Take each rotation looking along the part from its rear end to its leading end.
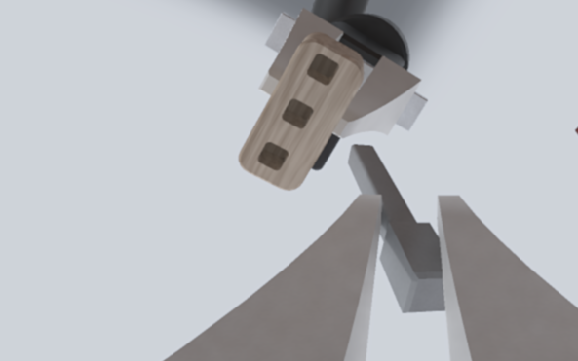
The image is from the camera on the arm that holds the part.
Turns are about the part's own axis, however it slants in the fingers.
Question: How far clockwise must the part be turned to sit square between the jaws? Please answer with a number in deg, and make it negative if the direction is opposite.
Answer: -14
